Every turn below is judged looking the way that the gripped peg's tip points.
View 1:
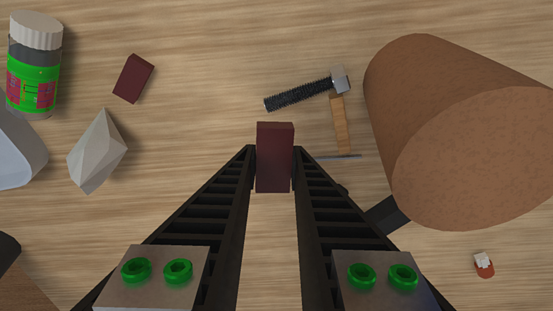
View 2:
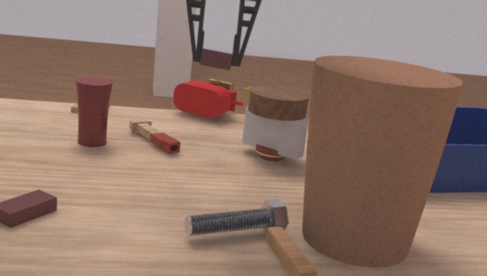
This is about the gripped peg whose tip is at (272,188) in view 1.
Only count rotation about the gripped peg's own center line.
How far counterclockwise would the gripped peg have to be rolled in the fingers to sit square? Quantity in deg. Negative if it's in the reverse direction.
-5
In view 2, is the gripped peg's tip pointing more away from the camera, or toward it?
toward
